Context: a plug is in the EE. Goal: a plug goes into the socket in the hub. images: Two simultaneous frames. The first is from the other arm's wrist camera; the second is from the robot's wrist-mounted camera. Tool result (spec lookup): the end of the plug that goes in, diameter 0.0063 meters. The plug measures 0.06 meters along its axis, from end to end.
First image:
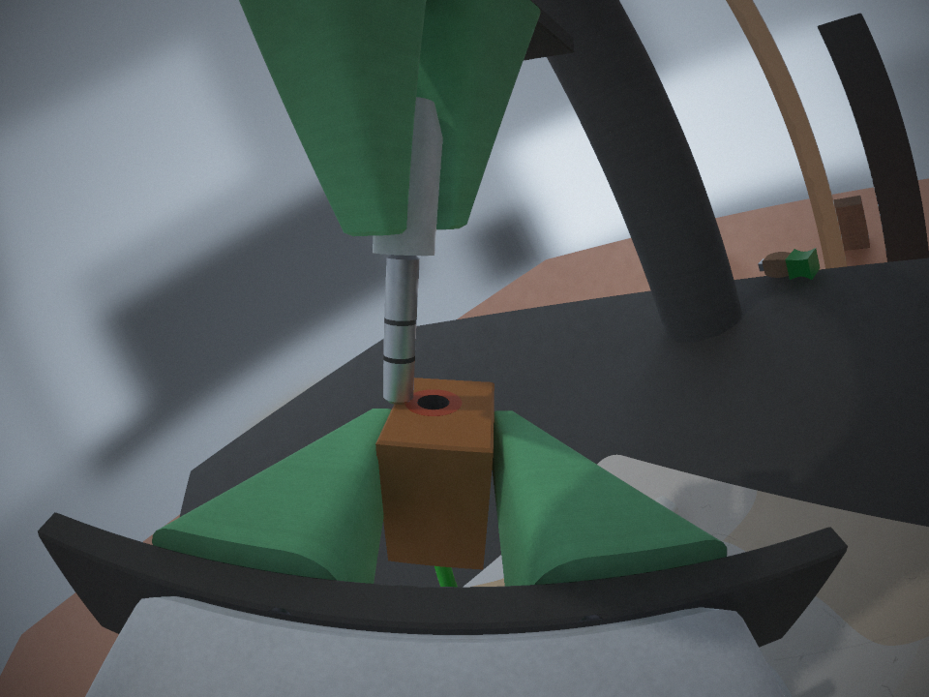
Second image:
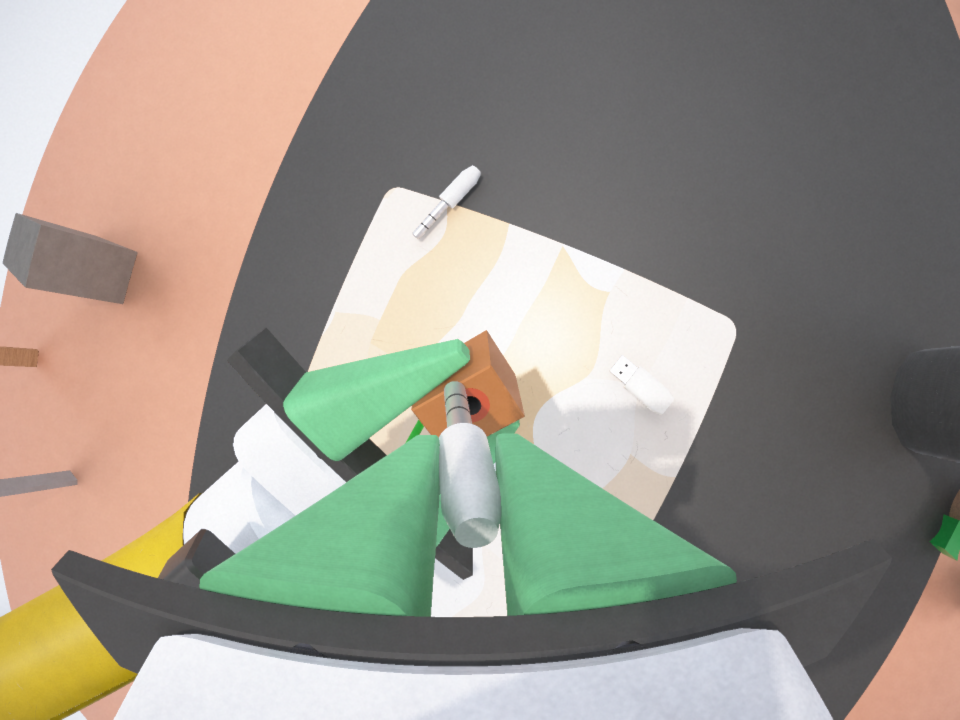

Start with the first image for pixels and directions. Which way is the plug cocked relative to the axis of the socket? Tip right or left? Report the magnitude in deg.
Left, 3 degrees
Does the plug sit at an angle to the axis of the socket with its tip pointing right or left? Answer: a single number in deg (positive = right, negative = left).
-3
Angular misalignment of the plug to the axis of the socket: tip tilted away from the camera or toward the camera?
Toward
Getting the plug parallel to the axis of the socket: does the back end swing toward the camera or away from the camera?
Toward
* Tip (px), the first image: [398, 400]
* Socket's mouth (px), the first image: [433, 402]
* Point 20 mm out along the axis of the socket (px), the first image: [433, 308]
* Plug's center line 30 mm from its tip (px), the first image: [403, 253]
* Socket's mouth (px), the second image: [470, 405]
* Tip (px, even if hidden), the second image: [454, 389]
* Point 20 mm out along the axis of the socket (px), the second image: [470, 442]
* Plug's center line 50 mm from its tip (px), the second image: [471, 499]
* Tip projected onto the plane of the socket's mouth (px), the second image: [454, 389]
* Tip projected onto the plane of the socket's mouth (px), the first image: [398, 402]
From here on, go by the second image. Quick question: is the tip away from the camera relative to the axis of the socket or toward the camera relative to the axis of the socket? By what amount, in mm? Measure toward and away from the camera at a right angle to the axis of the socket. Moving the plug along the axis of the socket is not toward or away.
Toward, 5.4 mm
